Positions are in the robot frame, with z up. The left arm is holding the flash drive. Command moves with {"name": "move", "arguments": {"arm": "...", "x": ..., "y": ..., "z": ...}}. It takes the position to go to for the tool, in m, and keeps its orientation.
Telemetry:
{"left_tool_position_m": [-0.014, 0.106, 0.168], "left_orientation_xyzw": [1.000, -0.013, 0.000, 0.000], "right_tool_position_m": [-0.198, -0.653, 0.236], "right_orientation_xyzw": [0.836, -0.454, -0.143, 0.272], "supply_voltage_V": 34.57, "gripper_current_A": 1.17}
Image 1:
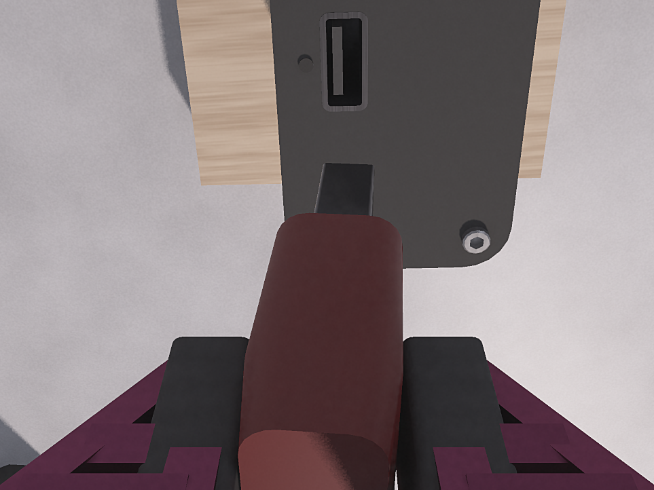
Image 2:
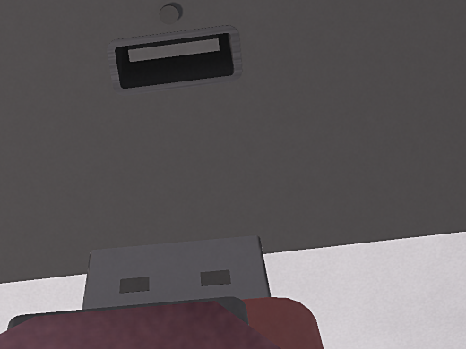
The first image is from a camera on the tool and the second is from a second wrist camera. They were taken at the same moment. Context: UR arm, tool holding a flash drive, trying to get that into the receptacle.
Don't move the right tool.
{"name": "move", "arguments": {"arm": "right", "x": -0.198, "y": -0.653, "z": 0.236}}
